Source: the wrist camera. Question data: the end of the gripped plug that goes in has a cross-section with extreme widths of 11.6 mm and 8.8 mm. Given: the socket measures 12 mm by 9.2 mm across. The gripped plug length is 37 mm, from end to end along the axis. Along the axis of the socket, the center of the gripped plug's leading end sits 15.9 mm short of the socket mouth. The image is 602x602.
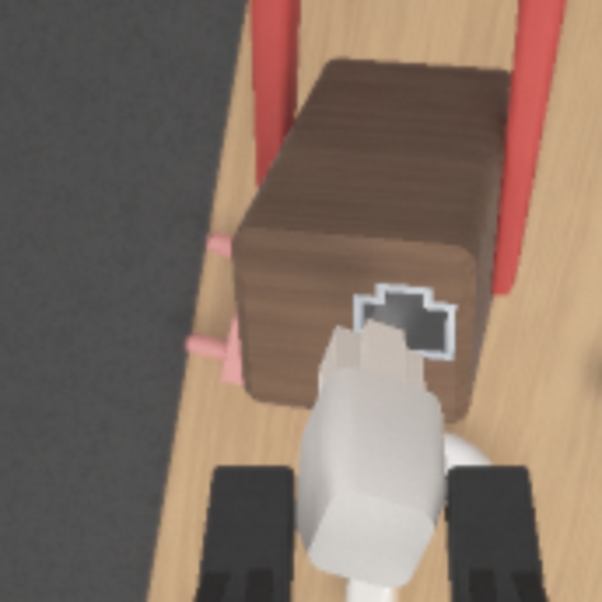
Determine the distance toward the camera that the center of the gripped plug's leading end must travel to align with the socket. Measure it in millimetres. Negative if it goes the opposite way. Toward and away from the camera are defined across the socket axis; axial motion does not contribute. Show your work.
Tip at (370,359), socket at (404,327)
Gap along the axis ≈ 15.9 mm
Pushed straight in, it lands at (392,293)
Its miss has a component of 28.7 px toward the camera
Scale that way ≈ 6.03 px/mm
Offset = 28.7 / 6.03 = 4.8 mm
=> -4.8
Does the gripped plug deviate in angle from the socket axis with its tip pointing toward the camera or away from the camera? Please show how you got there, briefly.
Tip at (370,359)
30 mm back along its center line: (370,499)
If it were straight, that would be at (320,513)
The difference has a component of 24.3 px toward the camera
At about 6.63 px/mm, that's 24.3 / 6.63 = 3.7 mm
Its rear end leans asin(3.7 / 30) = 7° that way, so its tip points away from the camera
=> away
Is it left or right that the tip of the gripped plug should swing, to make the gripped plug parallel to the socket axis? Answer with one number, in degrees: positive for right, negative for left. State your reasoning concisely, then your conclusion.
Tip at (370,359)
30 mm back along its center line: (370,499)
If it were straight, that would be at (320,513)
The difference has a component of 43.7 px right
At about 9.08 px/mm, that's 43.7 / 9.08 = 4.8 mm
Its rear end leans asin(4.8 / 30) = 9° that way, so its tip points left
=> 9
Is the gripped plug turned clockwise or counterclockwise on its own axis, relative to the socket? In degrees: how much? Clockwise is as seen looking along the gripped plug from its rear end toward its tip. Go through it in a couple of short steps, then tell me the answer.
Across its tip, its midline runs from (328,345) to (413,373)
Matched to the socket, that would run from (325,359) to (416,359)
So it's rolled about 20° clockwise
=> clockwise, 20°
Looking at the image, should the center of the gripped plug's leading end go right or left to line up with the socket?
right
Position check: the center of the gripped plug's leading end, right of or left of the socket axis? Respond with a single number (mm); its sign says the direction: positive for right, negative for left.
-3.0
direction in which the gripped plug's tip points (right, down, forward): [0.00, -0.59, 0.81]
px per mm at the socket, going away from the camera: 5.9
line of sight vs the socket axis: 35°
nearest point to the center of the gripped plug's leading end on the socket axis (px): (384,394)
